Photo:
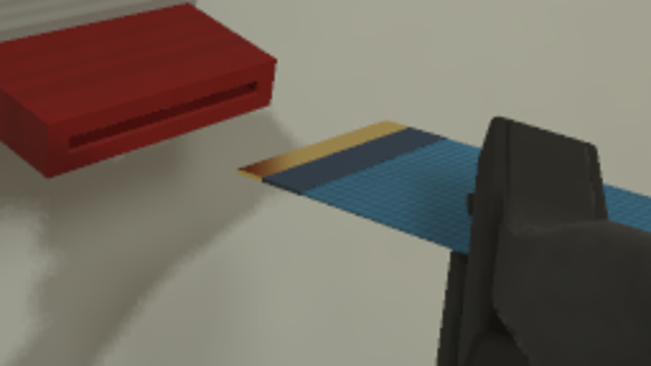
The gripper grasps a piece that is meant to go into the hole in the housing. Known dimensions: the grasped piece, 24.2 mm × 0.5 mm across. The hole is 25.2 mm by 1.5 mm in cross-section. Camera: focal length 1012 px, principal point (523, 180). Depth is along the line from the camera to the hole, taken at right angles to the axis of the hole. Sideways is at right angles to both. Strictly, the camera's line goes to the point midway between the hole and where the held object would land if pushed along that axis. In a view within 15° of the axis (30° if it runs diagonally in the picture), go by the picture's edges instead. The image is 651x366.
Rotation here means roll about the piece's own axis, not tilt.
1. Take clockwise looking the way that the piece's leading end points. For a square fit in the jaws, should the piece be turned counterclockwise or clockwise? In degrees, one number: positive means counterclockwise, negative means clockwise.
-5

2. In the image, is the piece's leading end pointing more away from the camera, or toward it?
Away
